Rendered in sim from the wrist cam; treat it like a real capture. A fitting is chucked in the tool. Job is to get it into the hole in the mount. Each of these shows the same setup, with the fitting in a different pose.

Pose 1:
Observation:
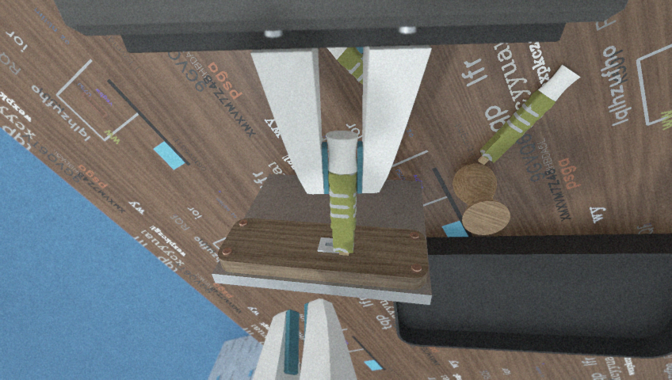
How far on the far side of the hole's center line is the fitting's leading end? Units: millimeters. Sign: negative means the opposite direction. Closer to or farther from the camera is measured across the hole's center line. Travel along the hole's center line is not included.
-8.4
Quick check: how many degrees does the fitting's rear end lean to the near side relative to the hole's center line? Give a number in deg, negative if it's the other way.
3
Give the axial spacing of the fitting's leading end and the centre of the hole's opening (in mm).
1.8 mm

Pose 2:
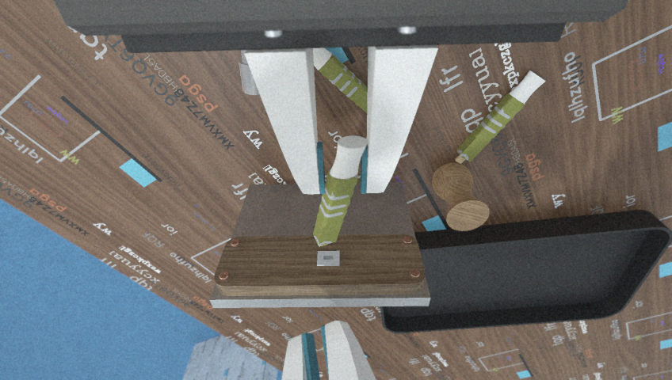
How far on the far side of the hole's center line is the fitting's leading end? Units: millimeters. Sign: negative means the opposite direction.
0.2
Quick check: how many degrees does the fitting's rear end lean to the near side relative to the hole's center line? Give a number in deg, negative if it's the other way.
9
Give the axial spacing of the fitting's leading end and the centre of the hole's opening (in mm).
10.5 mm

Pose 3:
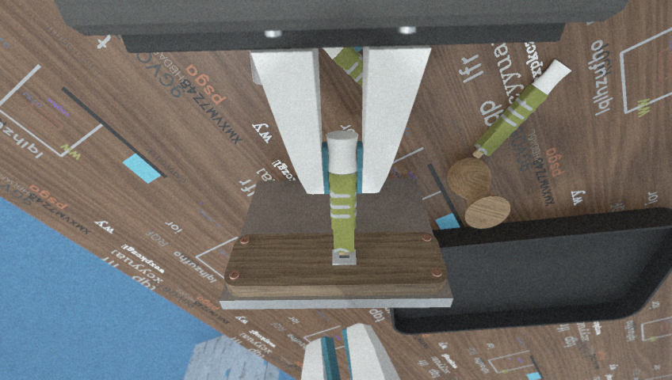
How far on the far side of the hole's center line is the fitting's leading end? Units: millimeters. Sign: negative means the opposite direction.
0.0
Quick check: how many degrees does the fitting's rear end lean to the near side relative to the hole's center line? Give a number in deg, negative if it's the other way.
0
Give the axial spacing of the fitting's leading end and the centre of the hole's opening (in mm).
1.9 mm

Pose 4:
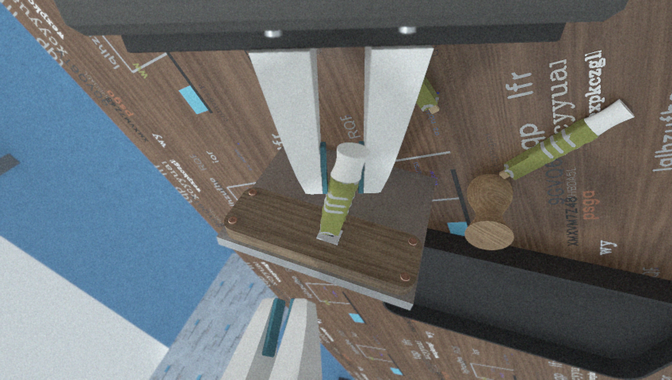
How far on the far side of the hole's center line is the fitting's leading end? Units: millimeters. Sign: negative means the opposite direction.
-3.2
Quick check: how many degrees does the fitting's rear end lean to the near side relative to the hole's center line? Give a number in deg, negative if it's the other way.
9
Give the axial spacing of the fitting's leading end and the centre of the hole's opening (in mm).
5.4 mm
